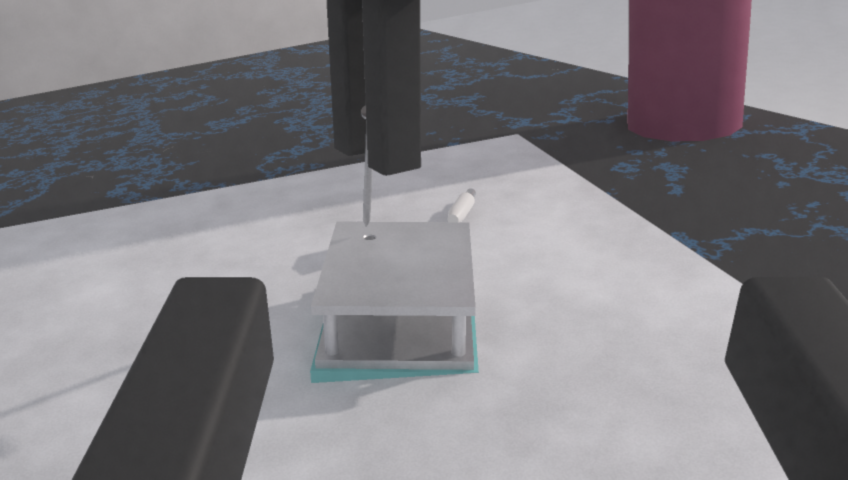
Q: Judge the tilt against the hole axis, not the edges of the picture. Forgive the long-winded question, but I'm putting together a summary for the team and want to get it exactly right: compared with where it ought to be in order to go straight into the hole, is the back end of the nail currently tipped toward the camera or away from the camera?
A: Toward
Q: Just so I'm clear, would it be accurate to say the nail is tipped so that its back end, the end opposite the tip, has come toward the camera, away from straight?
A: Yes
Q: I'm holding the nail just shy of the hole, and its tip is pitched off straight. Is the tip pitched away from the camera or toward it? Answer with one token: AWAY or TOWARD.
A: AWAY
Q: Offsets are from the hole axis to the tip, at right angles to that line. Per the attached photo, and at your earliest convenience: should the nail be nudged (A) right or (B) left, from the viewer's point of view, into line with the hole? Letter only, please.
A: A
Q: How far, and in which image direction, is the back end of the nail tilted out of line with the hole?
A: 2.9° to the right
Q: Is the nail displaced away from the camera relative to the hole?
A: Yes
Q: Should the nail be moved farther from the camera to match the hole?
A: No
